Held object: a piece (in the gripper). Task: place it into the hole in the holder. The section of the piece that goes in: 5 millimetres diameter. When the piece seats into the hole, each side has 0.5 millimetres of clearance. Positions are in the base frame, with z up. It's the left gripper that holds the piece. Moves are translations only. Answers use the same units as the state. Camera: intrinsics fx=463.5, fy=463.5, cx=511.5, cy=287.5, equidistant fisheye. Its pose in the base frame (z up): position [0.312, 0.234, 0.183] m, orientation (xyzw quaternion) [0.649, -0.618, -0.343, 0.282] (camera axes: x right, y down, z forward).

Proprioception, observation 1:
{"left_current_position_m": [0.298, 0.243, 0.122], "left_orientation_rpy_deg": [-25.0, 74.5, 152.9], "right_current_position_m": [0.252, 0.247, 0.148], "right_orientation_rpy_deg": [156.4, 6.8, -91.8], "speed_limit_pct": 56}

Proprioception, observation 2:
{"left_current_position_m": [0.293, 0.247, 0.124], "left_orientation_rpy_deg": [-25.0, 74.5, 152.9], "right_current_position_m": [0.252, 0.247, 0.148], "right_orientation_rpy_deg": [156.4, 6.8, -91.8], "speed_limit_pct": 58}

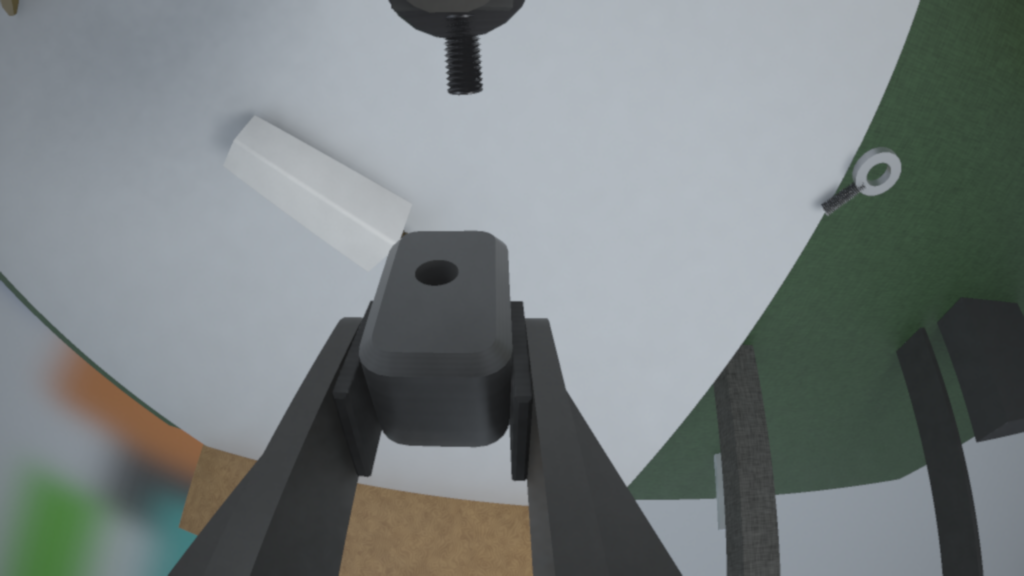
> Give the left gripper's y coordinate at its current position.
0.247
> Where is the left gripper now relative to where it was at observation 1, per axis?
[-0.005, 0.004, 0.002]
